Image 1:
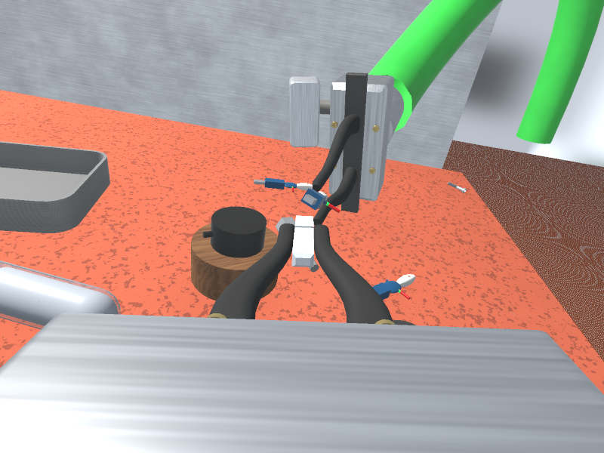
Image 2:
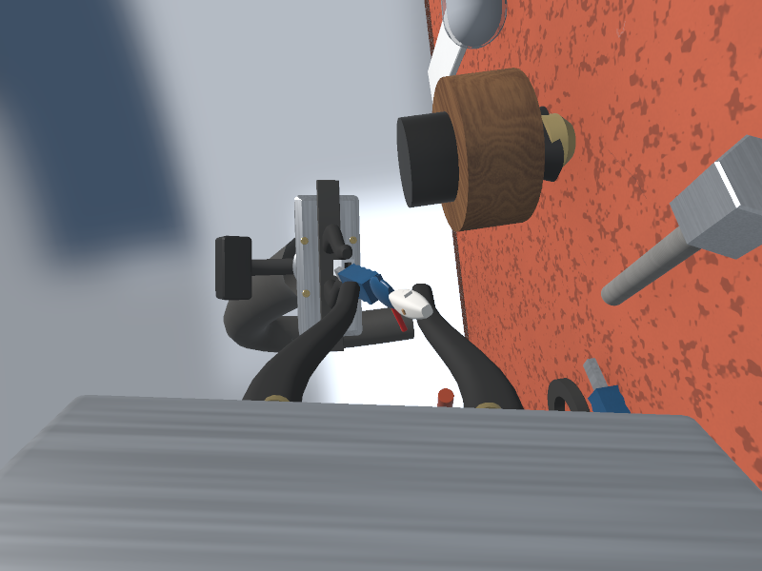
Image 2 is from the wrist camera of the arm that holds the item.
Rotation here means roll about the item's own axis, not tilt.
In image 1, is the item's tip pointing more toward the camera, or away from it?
Toward

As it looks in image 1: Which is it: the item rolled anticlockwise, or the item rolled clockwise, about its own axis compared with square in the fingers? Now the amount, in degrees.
29° clockwise

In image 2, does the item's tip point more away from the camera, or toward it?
Away

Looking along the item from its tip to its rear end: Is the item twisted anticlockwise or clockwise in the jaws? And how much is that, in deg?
29° clockwise
